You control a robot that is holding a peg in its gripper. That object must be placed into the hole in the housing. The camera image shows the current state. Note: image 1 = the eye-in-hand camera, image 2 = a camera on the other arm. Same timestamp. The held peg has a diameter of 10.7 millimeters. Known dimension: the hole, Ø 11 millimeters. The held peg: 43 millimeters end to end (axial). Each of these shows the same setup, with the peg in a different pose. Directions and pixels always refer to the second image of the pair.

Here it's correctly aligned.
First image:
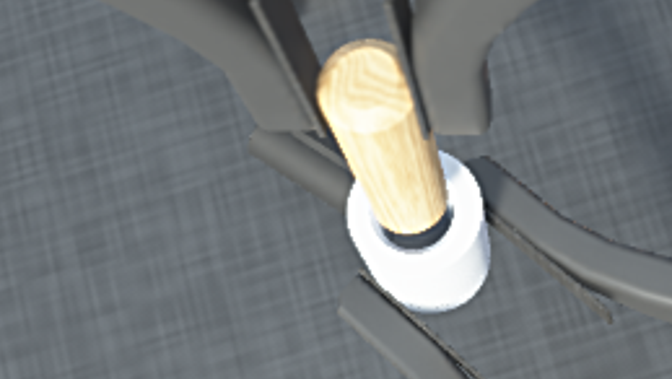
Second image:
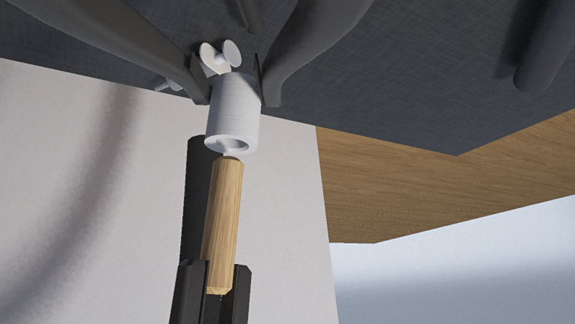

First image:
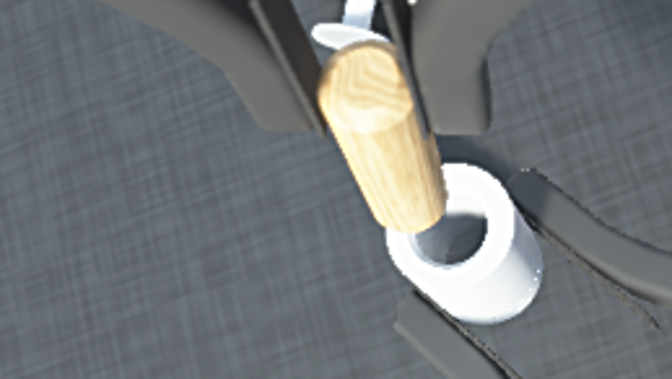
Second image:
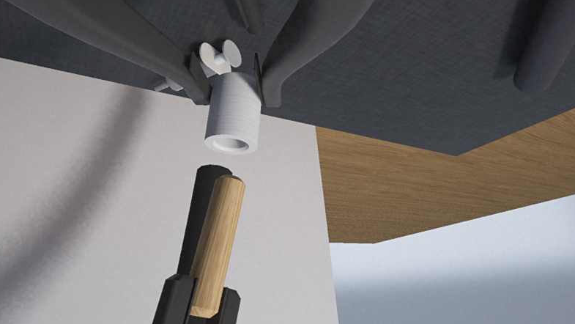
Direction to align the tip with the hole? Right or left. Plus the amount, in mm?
left, 1.7 mm
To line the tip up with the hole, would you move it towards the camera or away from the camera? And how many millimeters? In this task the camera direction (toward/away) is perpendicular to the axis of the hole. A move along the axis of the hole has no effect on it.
towards, 2.1 mm
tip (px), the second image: (231, 179)

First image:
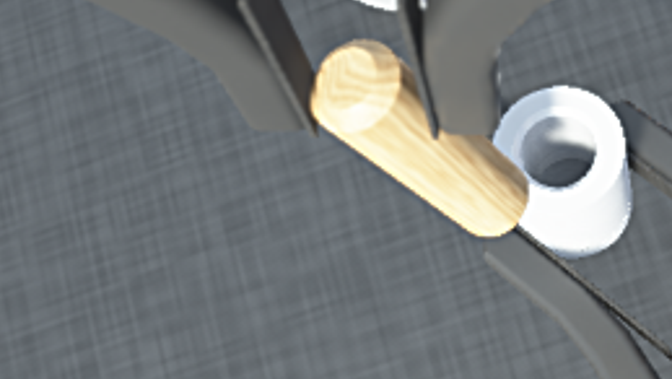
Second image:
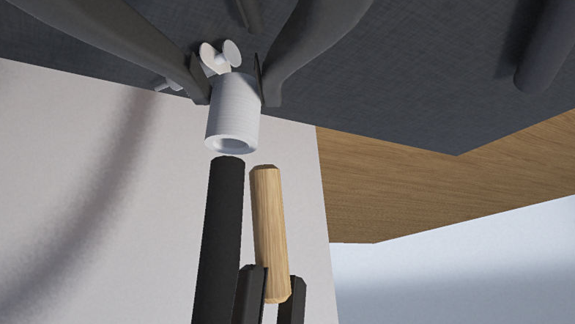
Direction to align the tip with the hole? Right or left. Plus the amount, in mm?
left, 12.1 mm
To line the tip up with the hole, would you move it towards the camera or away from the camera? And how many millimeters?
away, 2.9 mm
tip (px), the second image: (263, 165)

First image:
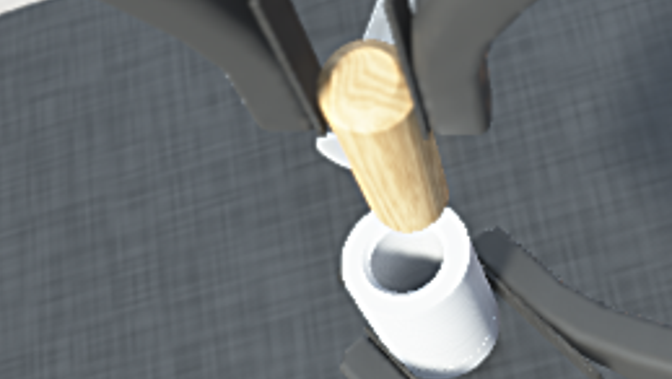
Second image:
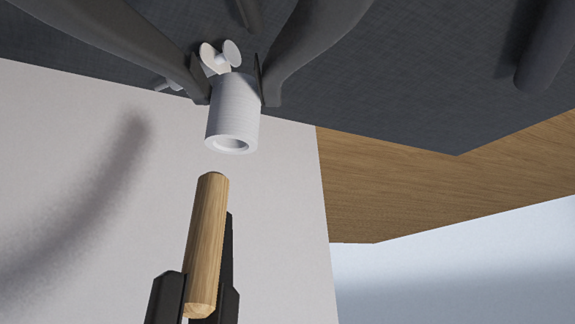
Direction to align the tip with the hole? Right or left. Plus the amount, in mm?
right, 4.3 mm
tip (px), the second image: (214, 176)
